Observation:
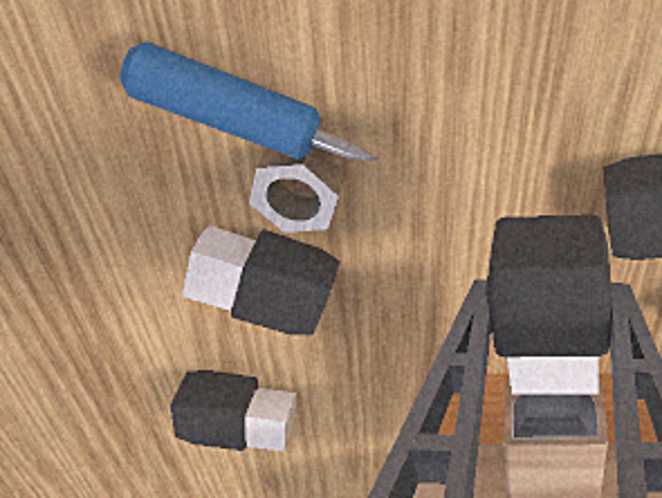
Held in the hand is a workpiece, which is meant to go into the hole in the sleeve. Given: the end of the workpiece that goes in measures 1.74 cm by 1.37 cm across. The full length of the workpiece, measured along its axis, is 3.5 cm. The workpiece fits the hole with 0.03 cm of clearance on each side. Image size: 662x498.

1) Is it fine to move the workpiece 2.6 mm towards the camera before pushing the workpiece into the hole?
Not yet. Tilt the workpiece's back end 4° right, pivoting on its tip. Twist it 3° counterclockwise, as seen from its back end. Then make that move, and guide it straight in.

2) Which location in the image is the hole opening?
(554, 409)

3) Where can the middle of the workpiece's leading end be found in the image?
(555, 368)

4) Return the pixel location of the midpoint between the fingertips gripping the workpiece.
(551, 291)

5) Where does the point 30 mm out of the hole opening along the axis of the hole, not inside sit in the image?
(558, 313)

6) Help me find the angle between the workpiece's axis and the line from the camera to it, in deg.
40

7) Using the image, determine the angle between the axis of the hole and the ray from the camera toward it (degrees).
36

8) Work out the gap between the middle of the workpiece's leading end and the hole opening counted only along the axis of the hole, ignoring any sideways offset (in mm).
10.7

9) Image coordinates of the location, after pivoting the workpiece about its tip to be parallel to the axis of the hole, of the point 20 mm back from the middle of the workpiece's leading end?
(557, 300)

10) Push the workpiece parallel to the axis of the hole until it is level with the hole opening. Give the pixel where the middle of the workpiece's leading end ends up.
(554, 399)
